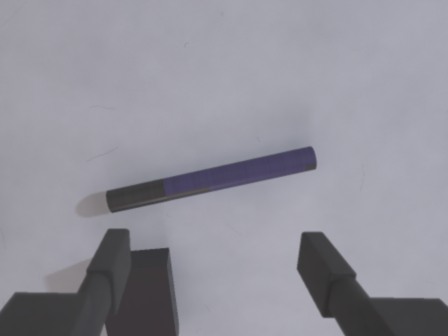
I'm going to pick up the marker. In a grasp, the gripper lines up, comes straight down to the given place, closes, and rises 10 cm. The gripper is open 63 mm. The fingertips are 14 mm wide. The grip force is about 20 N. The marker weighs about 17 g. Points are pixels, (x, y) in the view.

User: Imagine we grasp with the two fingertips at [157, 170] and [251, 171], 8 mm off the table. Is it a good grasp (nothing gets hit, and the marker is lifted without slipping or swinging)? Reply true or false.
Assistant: false
